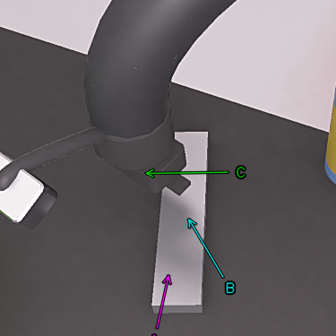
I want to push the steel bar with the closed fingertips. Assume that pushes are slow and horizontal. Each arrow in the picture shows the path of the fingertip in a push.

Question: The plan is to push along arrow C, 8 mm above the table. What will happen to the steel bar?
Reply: It slides, and turns counterclockwise by about 35° (seen from above).
